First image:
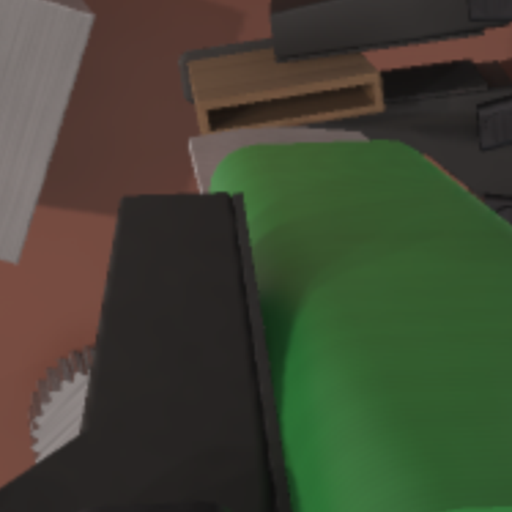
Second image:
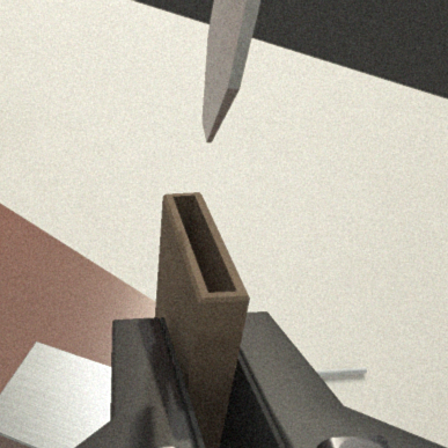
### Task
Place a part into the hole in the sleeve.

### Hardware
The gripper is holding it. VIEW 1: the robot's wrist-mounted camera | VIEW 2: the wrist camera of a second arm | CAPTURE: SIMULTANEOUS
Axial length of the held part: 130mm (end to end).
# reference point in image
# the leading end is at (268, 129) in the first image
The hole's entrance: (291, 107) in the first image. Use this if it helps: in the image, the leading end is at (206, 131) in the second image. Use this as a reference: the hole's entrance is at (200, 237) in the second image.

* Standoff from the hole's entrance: 11.7 mm
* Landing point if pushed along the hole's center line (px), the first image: (260, 109)
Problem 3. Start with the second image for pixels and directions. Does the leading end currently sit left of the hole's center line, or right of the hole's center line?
Left
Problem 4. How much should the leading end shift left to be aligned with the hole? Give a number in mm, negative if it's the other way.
-0.8
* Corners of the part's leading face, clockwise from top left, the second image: (201, 121), (206, 122), (211, 143), (206, 142)
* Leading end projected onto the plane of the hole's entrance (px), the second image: (196, 220)
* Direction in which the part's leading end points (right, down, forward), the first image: [-0.04, -0.24, 0.97]
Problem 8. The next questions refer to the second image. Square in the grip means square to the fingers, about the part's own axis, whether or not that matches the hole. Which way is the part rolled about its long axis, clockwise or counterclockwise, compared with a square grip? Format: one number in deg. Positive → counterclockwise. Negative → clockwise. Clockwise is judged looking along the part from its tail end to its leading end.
0
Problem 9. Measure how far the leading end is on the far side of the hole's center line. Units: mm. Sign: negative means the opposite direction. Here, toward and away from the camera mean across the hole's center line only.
4.4
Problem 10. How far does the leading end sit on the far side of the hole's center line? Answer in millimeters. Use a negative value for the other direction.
4.4
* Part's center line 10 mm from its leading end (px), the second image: (225, 37)
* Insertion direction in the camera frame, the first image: [-0.04, -0.33, 0.94]
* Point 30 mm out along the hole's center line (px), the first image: (320, 163)
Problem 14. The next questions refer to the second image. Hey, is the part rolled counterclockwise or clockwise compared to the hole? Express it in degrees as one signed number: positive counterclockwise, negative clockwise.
-7
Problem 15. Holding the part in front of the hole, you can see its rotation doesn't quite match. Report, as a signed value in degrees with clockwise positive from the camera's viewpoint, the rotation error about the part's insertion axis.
+7 degrees
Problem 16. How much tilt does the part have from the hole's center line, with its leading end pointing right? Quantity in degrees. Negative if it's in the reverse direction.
-5
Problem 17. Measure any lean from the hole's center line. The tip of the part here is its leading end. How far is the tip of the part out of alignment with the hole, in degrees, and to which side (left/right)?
5 degrees, left
